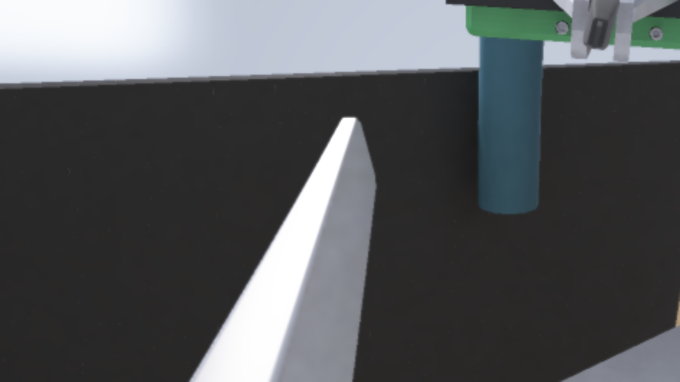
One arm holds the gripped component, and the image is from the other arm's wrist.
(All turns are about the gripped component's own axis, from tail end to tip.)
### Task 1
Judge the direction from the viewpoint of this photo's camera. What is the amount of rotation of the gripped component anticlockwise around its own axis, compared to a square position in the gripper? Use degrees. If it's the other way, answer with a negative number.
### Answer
-10
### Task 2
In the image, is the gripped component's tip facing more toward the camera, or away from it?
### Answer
Toward
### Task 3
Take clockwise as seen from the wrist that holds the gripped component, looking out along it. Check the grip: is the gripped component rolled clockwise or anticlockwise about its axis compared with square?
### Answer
Anticlockwise
